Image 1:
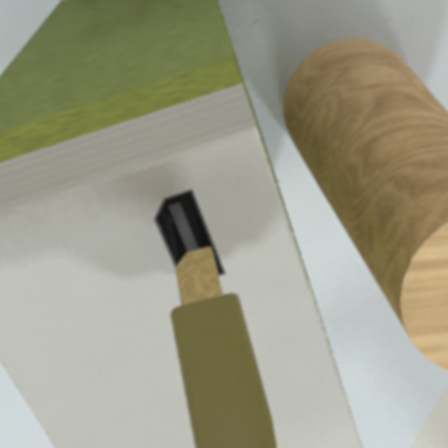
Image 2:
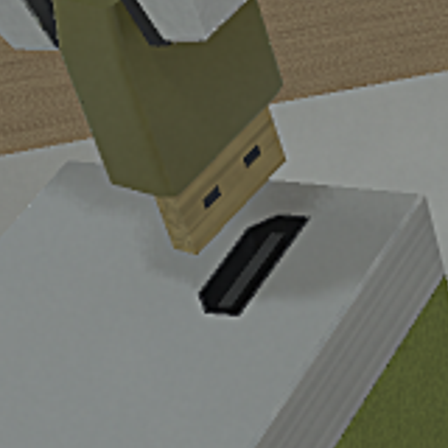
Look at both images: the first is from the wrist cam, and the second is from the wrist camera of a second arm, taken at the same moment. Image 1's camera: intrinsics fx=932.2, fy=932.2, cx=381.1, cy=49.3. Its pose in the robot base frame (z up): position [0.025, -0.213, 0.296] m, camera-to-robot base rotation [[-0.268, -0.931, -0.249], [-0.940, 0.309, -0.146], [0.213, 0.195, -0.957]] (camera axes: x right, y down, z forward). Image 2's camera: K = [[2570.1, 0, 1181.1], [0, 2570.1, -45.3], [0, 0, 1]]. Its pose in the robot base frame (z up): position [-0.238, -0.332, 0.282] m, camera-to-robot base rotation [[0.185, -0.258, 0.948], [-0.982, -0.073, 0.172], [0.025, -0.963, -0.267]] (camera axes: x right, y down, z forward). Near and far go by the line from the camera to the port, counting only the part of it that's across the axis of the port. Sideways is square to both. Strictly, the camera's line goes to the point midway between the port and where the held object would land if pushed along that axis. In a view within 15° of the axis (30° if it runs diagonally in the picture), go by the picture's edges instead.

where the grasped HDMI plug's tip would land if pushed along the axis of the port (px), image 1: [189, 245]
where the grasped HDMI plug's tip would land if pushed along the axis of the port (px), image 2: [244, 269]
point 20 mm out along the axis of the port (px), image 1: [208, 357]
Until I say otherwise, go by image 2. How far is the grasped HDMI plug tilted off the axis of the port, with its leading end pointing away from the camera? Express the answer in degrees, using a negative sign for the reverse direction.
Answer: +4
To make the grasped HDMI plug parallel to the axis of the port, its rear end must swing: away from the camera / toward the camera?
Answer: away
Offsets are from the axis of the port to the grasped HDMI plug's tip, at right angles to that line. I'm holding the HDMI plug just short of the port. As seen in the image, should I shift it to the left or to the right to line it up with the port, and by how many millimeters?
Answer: To the right, 0.6 mm
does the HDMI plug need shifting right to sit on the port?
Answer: yes
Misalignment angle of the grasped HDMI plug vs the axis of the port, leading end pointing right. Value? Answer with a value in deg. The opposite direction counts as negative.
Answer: +1
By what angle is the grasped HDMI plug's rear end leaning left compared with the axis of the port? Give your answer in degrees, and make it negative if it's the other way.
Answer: +1
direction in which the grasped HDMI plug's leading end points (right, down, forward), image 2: [0.03, 0.79, 0.62]
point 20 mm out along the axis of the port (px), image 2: [199, 102]
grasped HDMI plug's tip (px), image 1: [197, 290]
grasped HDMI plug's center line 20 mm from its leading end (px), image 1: [230, 431]
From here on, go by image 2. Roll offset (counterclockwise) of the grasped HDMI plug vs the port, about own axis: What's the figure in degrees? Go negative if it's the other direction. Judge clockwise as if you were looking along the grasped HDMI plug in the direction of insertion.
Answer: -10
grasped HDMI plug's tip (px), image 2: [224, 203]
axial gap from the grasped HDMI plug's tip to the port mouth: 8.4 mm
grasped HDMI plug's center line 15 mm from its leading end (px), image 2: [183, 87]
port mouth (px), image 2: [249, 263]
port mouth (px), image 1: [188, 240]
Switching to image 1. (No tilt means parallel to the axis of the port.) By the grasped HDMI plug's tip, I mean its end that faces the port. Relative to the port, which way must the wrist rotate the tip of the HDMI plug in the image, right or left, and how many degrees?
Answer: Right, 2 degrees
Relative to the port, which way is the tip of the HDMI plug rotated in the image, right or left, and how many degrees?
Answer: Left, 2 degrees
